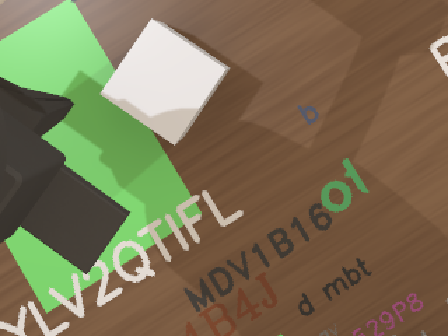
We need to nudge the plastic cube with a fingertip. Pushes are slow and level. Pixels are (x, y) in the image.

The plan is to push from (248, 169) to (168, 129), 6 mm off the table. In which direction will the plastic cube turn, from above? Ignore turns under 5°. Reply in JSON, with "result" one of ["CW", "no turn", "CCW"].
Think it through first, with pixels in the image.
In the image, it goes mostly left.
The center of mass is at (168, 80). Projected to the push's height, it's at (172, 79).
The push's line passes below the center of mass.
Pushing left, below the center of mass, turns it clockwise.
Answer: {"result": "CW"}
